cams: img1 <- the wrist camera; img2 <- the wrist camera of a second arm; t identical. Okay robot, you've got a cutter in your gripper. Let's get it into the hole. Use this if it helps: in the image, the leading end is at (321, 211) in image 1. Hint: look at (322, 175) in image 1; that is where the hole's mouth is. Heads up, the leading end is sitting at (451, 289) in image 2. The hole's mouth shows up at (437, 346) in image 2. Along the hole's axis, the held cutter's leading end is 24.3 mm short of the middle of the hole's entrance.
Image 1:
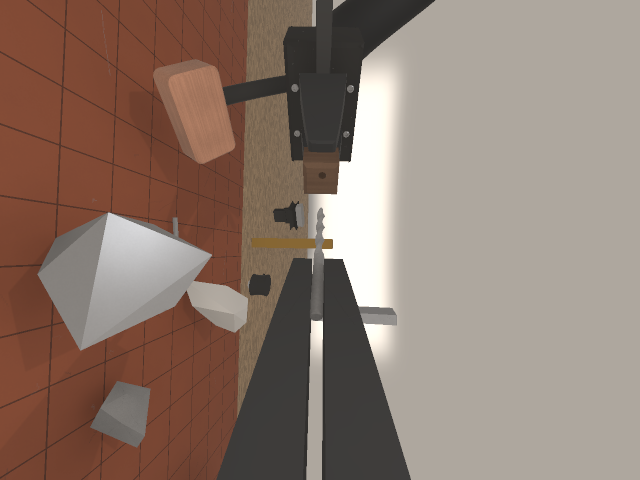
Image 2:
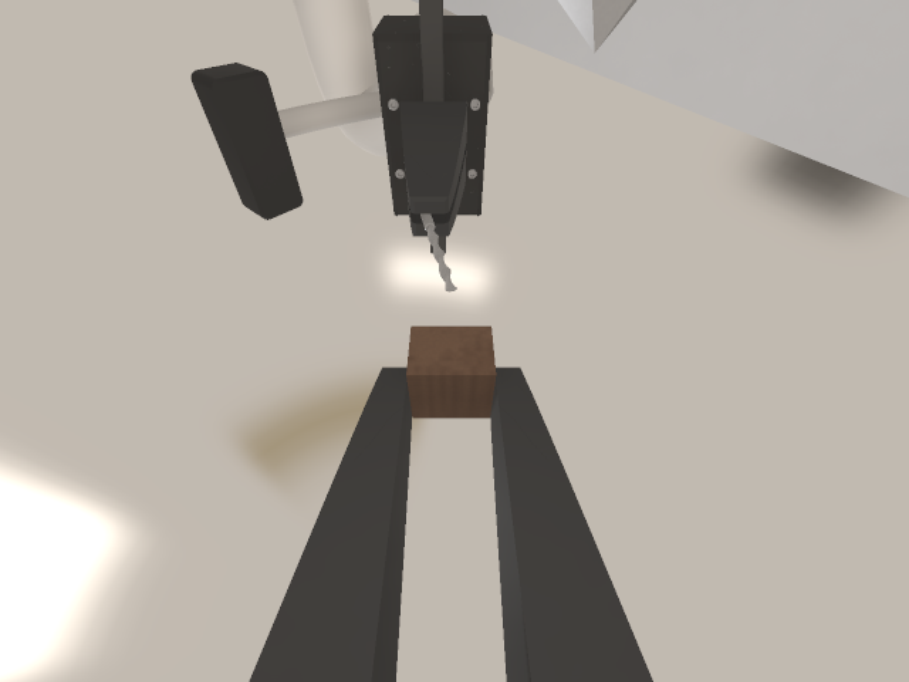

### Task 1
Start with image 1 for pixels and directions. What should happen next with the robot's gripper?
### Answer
Swing the cutter's tail end 13° away from the viewer, pivoting on its leading end. Move the cutter 3.9 mm toward the viewer. Then guide it straight in.
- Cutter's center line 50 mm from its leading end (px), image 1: (317, 281)
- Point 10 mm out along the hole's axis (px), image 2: (438, 321)
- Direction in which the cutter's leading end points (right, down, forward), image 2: [0.23, 0.75, -0.63]
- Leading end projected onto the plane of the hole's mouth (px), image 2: (451, 345)
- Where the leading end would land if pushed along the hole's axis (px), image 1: (321, 181)

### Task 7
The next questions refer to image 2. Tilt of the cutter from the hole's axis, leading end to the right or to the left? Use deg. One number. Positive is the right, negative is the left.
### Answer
13

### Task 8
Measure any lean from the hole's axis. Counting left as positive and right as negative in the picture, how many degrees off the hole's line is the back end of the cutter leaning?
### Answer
13°
